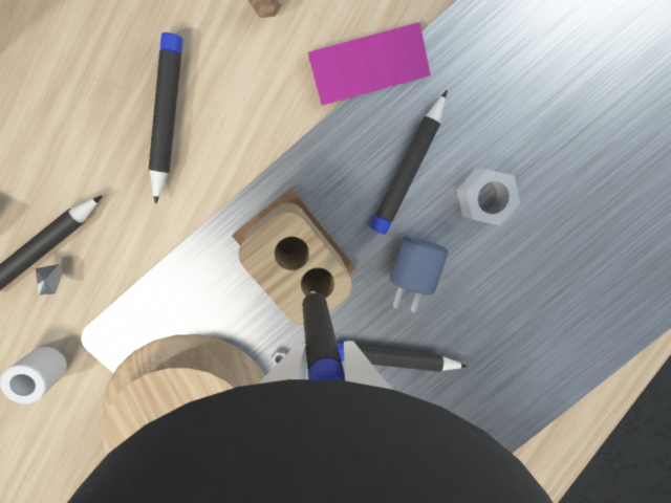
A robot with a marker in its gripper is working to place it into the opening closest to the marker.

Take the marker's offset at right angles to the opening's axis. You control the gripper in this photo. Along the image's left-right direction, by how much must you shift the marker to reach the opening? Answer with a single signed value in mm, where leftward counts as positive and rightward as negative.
-4 mm

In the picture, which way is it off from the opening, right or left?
left
